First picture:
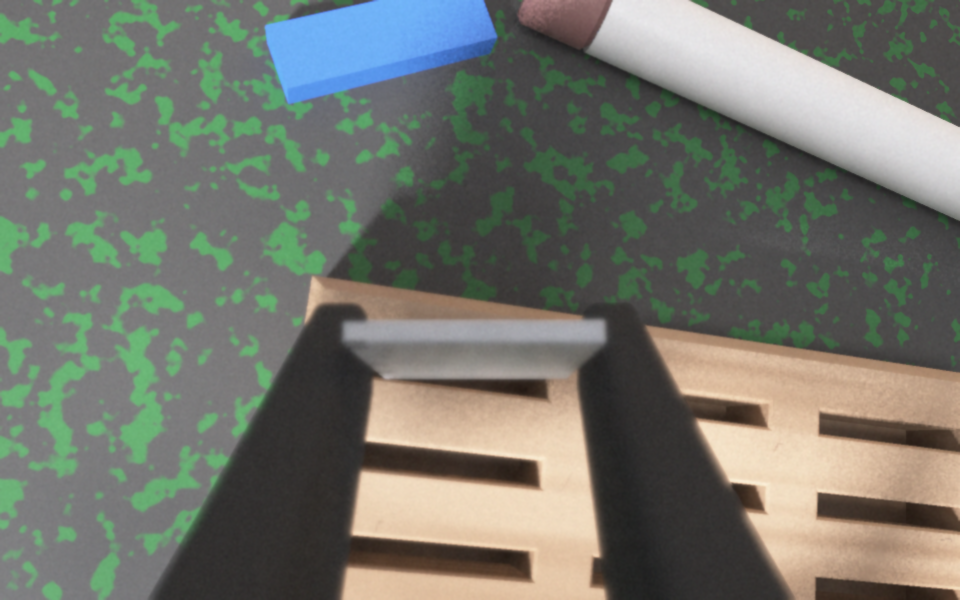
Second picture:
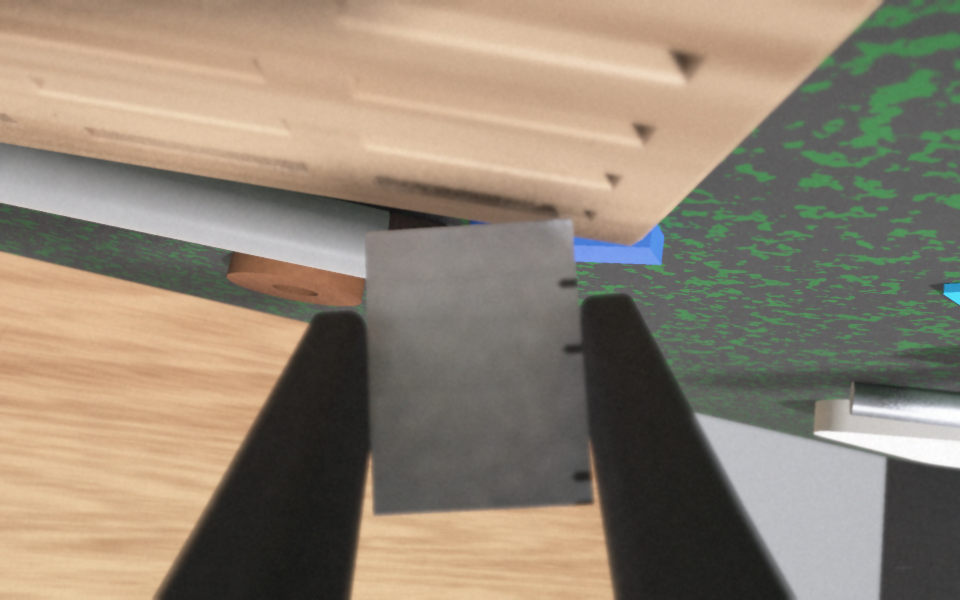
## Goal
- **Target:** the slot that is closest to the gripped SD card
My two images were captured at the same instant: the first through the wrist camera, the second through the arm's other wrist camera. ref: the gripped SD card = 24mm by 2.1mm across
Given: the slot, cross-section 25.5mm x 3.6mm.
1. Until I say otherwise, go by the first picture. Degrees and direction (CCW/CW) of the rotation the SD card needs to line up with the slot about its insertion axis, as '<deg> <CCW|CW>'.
6 CW
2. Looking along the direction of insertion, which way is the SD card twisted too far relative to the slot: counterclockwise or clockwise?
counterclockwise
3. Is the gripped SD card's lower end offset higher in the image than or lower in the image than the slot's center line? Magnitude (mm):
Higher, 0.3 mm
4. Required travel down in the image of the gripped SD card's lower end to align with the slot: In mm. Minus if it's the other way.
0.3
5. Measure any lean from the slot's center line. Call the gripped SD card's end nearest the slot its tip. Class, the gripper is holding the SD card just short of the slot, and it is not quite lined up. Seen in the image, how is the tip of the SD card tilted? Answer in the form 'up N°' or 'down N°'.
down 2°
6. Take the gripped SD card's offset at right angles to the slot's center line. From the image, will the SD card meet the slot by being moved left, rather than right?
Yes
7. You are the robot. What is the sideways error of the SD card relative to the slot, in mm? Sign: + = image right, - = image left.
+1.3 mm
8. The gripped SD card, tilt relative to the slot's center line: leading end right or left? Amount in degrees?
Right, 12 degrees
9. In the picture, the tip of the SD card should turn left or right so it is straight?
left
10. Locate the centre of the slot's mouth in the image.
(461, 374)
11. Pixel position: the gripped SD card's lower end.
(475, 370)
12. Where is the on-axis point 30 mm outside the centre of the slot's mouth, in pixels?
(516, 351)
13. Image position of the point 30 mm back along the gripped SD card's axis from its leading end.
(474, 334)
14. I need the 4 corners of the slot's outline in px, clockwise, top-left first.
(370, 349), (551, 373), (549, 399), (366, 375)
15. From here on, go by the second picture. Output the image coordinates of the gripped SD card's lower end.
(468, 227)
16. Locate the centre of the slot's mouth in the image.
(483, 199)
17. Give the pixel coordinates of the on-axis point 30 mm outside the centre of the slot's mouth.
(442, 457)
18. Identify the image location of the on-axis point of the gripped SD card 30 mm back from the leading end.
(482, 491)
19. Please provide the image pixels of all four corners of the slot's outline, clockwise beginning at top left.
(374, 176), (593, 212), (587, 221), (377, 186)
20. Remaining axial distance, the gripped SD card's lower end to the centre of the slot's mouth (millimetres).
3.5 mm
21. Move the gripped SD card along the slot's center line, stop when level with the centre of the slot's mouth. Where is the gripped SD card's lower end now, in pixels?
(472, 198)
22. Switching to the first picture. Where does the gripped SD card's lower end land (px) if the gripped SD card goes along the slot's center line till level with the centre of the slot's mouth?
(470, 372)
